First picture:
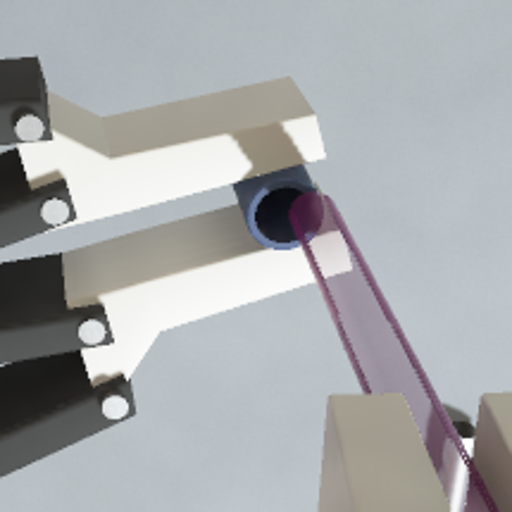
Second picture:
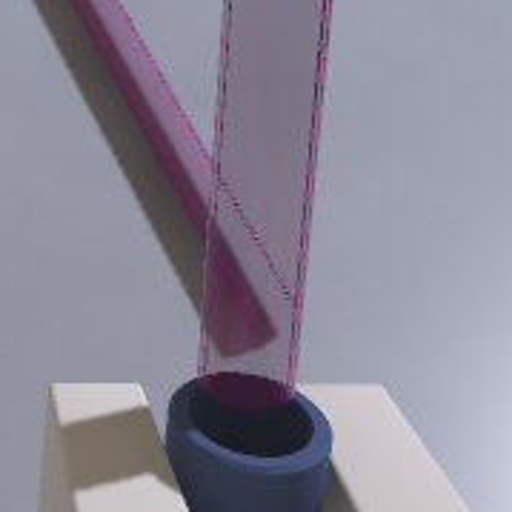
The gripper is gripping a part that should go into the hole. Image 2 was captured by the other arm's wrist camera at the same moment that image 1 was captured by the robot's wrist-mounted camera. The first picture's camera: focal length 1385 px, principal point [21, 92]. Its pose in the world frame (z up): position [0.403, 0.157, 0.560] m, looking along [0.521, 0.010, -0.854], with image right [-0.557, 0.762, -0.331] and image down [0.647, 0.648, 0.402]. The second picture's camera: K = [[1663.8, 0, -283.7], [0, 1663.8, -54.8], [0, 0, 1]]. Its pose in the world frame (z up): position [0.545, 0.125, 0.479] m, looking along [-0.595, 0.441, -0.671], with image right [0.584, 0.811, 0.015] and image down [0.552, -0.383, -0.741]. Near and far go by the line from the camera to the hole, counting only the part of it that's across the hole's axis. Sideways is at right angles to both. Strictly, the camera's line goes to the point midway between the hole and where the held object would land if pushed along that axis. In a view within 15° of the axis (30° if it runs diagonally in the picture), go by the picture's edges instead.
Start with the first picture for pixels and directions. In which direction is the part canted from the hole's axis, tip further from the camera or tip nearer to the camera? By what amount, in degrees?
Further, 3°
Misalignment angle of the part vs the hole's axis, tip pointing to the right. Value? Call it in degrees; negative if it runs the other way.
0
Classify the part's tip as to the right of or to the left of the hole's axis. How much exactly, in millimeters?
Right, 4.2 mm
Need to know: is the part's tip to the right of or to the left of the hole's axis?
Right
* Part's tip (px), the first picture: [313, 214]
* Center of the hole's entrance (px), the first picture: [285, 215]
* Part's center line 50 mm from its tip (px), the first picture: [378, 350]
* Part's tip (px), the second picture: [245, 380]
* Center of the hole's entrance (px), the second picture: [250, 417]
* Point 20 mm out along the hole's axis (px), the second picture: [280, 204]
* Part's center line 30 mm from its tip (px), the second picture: [272, 61]
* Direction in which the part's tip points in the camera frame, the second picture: [0.06, 0.92, 0.39]
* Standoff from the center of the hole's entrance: 0.4 mm
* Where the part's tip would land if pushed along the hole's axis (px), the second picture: [245, 383]
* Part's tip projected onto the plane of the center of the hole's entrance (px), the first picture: [312, 213]
